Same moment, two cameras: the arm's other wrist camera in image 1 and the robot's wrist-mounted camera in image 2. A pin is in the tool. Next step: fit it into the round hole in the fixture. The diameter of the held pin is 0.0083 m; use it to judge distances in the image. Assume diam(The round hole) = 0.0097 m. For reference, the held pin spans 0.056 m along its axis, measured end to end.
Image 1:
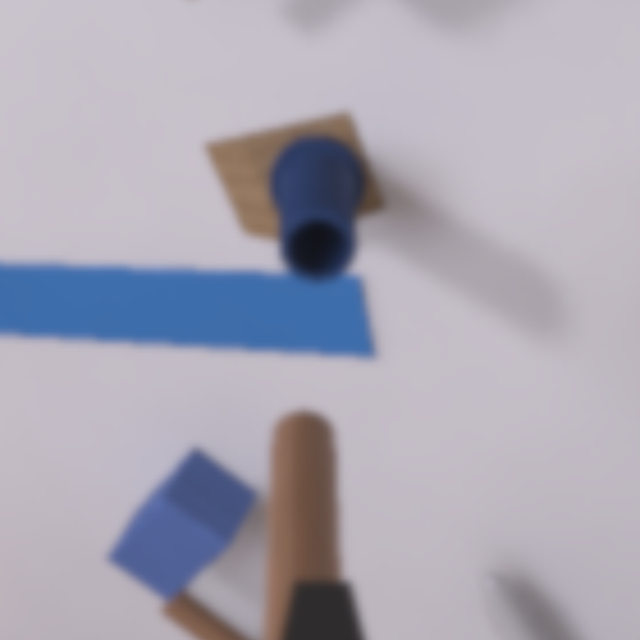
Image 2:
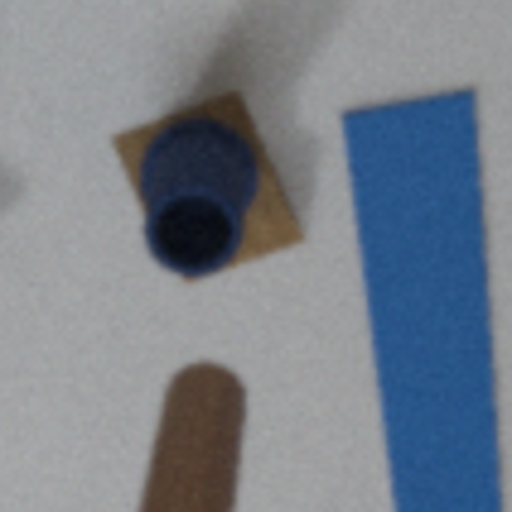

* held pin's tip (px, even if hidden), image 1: [303, 436]
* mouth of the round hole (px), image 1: [317, 247]
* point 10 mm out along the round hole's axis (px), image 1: [318, 277]
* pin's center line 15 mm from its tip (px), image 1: [303, 505]
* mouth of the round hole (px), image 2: [193, 231]
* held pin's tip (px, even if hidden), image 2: [206, 398]
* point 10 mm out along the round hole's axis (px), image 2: [190, 257]
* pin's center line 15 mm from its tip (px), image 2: [195, 462]
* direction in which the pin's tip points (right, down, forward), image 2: [0.00, -0.43, 0.90]
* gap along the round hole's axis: 47.7 mm
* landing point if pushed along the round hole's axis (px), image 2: [215, 246]
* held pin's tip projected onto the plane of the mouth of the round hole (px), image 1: [305, 263]
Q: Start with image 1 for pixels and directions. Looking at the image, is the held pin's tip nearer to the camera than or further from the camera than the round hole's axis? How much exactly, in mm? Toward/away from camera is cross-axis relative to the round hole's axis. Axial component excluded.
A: 2.8 mm further
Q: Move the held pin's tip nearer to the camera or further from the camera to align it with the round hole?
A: nearer
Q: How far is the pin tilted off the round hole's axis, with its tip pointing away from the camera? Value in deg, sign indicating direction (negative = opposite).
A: 2.6
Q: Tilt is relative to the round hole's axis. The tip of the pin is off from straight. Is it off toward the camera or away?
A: away
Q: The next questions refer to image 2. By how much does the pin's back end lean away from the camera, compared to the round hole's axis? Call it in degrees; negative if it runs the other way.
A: -0.1
